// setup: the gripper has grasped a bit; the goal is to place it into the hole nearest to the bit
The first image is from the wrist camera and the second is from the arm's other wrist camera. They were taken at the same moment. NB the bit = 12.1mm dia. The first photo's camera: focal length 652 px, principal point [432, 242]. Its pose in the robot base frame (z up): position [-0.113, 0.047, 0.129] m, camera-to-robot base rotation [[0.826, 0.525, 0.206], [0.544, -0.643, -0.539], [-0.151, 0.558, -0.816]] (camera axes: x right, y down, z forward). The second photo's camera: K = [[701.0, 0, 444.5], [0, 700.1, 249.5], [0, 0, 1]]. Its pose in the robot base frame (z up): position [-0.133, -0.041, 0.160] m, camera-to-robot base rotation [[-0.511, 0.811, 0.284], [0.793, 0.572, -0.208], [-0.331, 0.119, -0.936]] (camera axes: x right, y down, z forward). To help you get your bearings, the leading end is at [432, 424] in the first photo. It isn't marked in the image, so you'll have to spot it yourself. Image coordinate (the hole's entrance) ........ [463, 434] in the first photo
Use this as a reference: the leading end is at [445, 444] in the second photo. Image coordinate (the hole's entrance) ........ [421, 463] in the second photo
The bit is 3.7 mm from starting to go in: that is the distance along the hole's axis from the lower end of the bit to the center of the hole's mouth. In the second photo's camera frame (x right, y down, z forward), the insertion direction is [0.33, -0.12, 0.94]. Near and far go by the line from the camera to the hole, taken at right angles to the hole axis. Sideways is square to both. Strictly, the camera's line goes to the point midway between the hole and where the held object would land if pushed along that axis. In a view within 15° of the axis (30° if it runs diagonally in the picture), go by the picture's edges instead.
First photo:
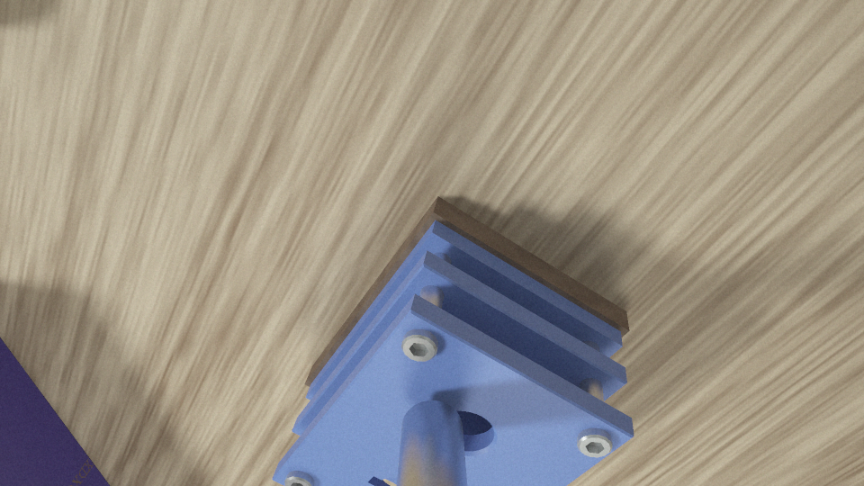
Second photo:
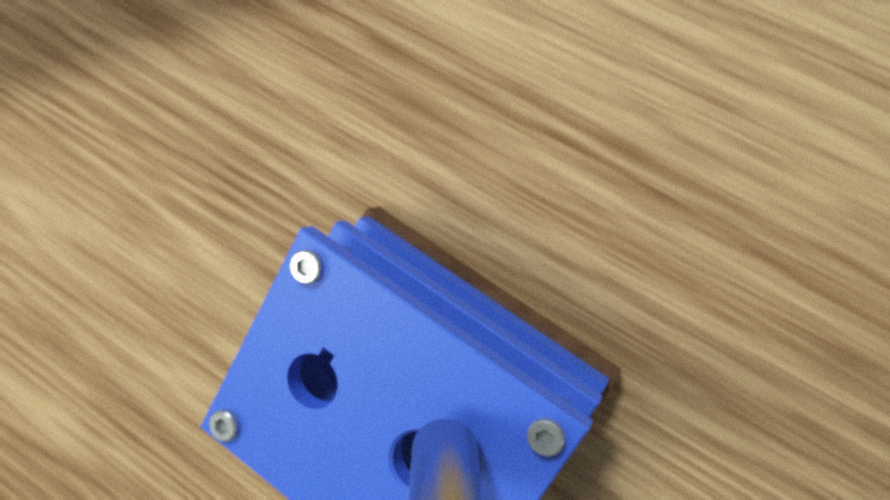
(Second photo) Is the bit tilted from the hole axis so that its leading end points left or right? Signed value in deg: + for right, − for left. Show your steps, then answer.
Leading end at [445, 444]
10 mm back along its center line: [445, 475]
If it were straight, that would be at [425, 466]
The difference has a component of 20.2 px right
At about 5.9 px/mm, that's 20.2 / 5.9 = 3.4 mm
Its tail end leans asin(3.4 / 10) = 20° that way, so its leading end points left
Answer: -20
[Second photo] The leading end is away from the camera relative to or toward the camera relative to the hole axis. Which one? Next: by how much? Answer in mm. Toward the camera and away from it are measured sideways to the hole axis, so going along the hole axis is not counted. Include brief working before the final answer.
The second photo: leading end at [445, 444], hole at [421, 463]
The first photo: leading end at [432, 424], hole at [463, 434]
Let g be the gap along the axis, d the offset away from the second photo's camera, and s the offset to the right in the second photo
s ≈ 1.0 mm
In the second photo it looks -5.5 mm out along the axis: 0.53 g + 0.85 d - 0.01 s = -5.5
In the first photo it looks -0.8 mm out along the axis: 0.77 g + 0.37 d - 0.51 s = -0.8
Solving: g = 3.9 mm, d = -8.9 mm
Answer: Toward, 8.9 mm
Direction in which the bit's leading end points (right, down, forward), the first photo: [0.00, -0.26, 0.96]
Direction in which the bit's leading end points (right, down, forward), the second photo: [0.00, -0.26, 0.96]
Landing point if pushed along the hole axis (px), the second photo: [451, 437]
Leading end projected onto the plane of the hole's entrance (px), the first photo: [434, 410]
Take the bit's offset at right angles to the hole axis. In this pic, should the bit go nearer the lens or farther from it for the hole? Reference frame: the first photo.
Farther
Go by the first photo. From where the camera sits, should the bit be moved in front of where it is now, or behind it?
behind
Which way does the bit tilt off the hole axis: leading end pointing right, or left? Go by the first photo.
Left
